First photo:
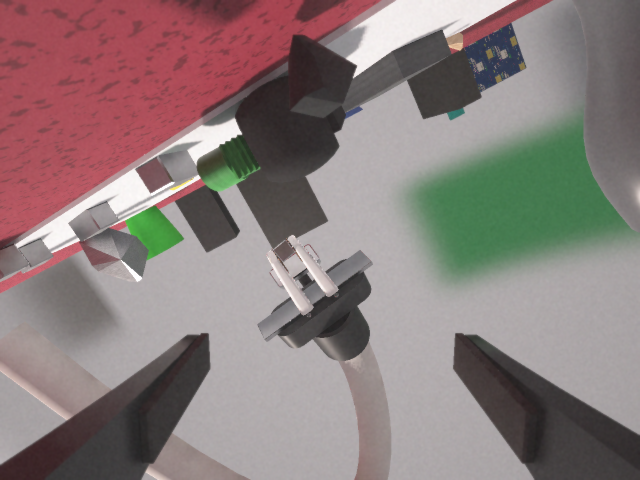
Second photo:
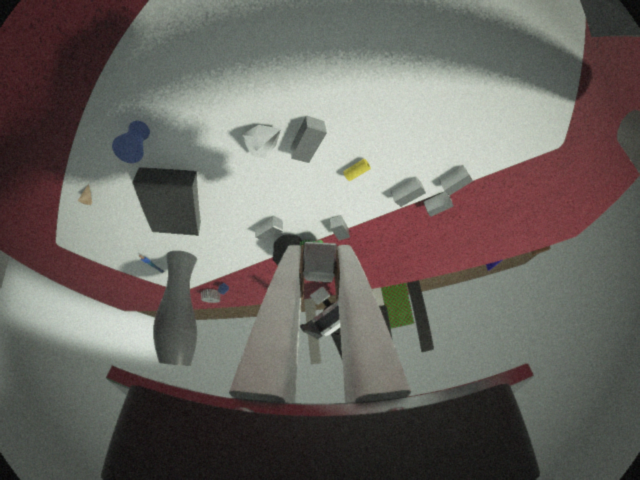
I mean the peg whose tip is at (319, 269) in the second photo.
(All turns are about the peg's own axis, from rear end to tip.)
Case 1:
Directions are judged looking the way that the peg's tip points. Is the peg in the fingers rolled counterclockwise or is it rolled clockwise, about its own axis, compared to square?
Clockwise
